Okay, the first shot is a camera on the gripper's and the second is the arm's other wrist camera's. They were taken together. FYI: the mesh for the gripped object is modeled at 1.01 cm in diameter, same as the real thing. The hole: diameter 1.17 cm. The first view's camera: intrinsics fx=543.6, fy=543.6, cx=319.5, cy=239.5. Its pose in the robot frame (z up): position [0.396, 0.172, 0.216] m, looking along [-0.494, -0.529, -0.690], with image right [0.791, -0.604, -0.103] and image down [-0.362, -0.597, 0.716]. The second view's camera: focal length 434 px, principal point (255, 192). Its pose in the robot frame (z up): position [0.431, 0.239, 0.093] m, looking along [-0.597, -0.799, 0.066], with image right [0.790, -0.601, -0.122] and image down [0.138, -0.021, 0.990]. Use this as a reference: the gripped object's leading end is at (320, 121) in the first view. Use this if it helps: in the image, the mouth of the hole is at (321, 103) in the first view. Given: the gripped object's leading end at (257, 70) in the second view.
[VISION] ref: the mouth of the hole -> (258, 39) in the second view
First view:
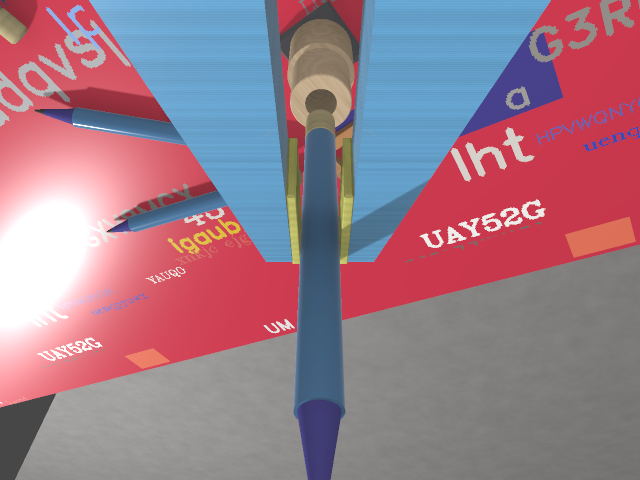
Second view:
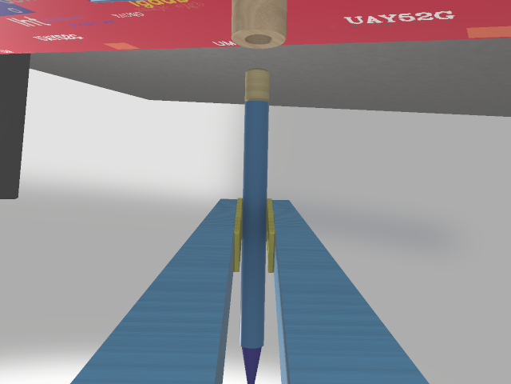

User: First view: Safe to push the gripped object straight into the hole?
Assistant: Yes. It's lined up and straight, so guide it straight in.
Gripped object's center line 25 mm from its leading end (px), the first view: (320, 160)
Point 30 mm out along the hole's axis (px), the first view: (321, 147)
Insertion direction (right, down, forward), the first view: [0.00, -0.66, 0.75]
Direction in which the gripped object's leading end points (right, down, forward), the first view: [0.00, -0.66, 0.75]
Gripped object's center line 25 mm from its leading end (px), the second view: (256, 131)
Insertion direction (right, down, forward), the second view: [0.02, -1.00, 0.01]
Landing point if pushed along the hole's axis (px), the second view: (258, 39)
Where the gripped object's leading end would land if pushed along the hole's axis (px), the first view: (320, 103)
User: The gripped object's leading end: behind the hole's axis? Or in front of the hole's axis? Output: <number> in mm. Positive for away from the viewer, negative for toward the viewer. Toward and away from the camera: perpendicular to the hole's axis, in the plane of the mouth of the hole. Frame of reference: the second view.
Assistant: 0
